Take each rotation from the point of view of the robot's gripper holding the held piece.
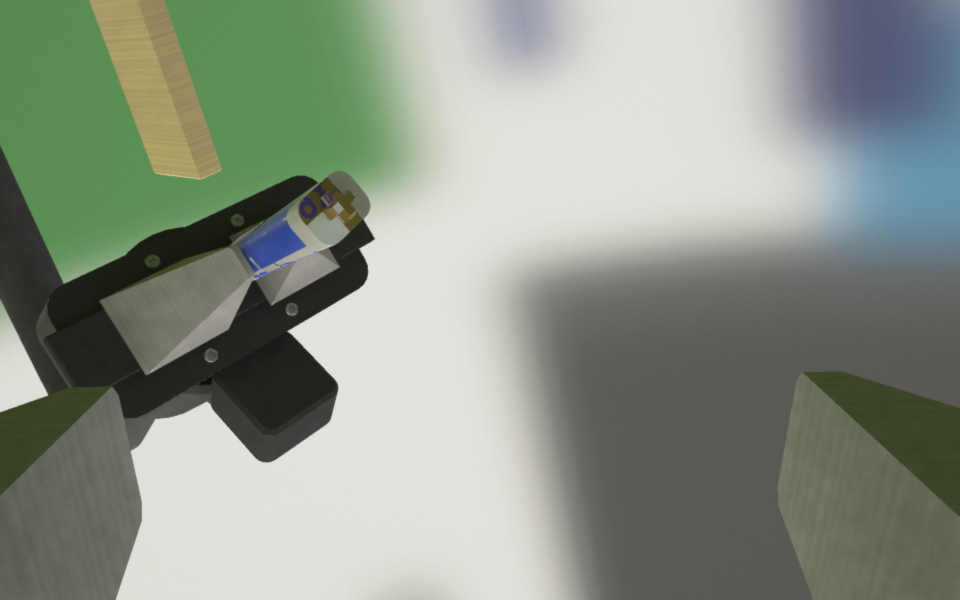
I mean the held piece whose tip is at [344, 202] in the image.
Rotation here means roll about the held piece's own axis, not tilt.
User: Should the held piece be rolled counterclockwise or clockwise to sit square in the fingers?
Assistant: Counterclockwise
